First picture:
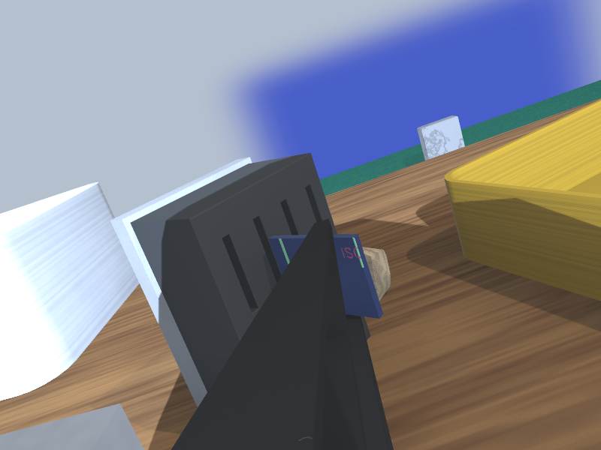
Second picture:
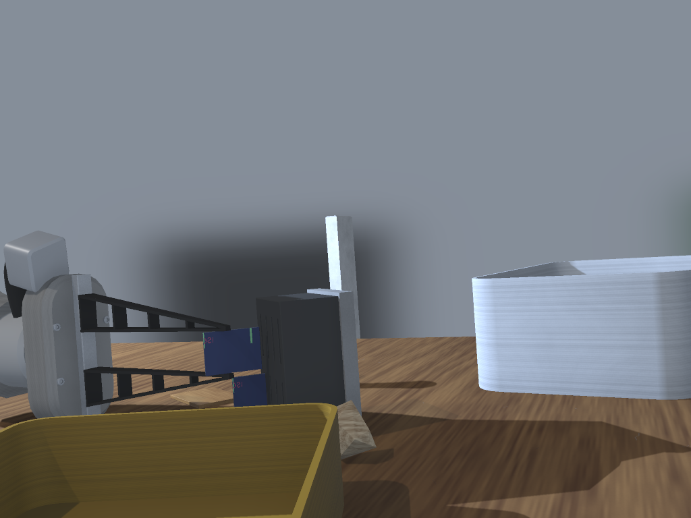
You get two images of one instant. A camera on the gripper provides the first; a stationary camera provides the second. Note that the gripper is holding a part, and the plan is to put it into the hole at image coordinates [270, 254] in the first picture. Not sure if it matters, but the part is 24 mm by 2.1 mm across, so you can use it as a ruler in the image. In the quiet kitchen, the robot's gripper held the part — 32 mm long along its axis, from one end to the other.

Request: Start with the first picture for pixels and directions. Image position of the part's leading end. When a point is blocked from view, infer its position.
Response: (283, 272)
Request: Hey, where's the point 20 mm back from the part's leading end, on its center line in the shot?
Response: (333, 275)
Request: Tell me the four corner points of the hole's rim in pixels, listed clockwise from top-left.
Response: (253, 219), (259, 215), (286, 286), (280, 291)
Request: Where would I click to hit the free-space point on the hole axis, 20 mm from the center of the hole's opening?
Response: (318, 255)
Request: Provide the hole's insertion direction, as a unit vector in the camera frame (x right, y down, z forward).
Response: [-0.72, 0.04, 0.70]
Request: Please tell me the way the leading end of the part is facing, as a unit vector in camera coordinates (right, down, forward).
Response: [-0.72, 0.04, 0.70]
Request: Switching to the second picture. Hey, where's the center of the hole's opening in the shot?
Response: (267, 337)
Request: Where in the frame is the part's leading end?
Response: (260, 347)
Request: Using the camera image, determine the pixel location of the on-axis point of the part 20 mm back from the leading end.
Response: (225, 351)
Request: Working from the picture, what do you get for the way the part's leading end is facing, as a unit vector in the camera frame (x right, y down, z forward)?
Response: [0.93, -0.07, 0.35]
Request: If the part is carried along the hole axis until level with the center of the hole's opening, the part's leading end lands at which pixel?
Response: (267, 346)
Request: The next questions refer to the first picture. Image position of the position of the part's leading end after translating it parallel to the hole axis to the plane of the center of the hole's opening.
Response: (274, 271)
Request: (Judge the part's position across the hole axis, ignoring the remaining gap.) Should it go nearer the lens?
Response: Yes
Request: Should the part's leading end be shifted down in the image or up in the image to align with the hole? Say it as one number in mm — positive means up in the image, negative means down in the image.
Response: 5.4
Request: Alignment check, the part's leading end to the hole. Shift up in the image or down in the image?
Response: up
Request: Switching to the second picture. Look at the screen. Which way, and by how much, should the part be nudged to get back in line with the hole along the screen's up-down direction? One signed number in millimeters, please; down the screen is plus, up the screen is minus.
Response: -5.5 mm
